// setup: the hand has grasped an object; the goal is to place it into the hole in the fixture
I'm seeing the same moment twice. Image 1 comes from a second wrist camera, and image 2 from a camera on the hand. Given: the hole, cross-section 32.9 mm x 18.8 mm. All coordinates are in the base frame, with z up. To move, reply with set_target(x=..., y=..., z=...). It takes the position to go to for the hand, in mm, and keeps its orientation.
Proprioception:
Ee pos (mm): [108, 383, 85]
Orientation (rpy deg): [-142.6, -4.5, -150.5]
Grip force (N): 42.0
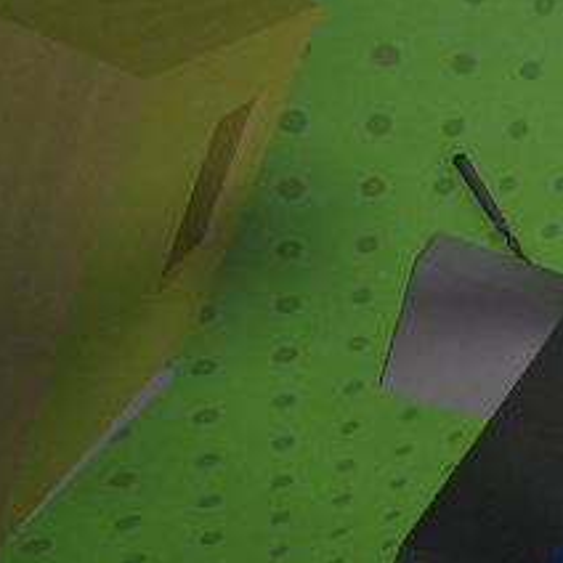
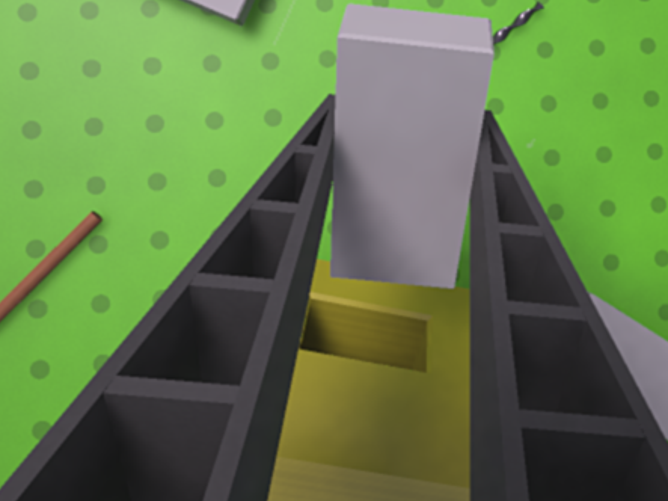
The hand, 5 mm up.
set_target(x=108, y=383, z=90)
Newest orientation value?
[-142.6, -4.5, -150.5]
